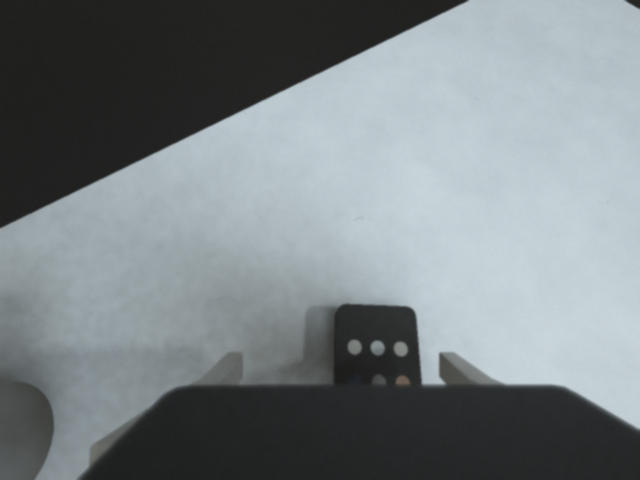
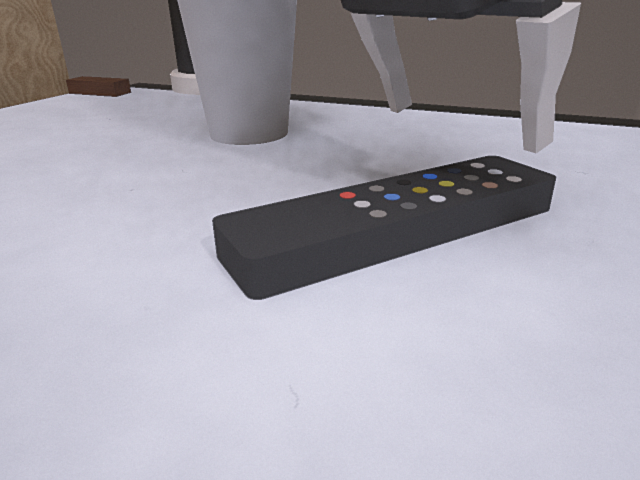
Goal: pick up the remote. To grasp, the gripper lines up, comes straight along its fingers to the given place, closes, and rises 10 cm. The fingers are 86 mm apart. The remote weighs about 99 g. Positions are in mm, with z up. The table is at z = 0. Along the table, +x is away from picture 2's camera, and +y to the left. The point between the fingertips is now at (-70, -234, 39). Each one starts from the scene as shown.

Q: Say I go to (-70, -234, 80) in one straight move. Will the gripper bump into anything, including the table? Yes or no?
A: No

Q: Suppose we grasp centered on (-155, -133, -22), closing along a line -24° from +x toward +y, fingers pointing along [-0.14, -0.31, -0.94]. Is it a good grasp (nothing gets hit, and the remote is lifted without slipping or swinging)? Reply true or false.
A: false

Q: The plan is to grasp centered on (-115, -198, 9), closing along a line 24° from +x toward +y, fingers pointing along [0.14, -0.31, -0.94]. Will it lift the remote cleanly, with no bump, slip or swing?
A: Yes

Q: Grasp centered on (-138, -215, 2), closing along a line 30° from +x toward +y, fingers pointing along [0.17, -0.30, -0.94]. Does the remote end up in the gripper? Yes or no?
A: No

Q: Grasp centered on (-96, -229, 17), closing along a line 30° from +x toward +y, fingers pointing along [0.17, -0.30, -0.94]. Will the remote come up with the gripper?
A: Yes.

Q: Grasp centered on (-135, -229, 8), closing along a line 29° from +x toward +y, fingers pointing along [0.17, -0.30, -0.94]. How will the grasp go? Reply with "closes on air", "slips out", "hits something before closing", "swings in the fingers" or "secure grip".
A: hits something before closing

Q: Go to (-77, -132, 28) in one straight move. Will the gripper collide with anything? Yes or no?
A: No

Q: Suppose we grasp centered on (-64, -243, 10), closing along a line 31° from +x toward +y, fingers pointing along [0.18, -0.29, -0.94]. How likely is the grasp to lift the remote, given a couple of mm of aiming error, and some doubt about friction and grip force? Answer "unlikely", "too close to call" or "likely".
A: too close to call

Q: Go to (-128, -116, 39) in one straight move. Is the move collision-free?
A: Yes

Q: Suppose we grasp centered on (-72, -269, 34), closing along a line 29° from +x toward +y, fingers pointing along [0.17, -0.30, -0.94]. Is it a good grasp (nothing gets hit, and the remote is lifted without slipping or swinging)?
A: No
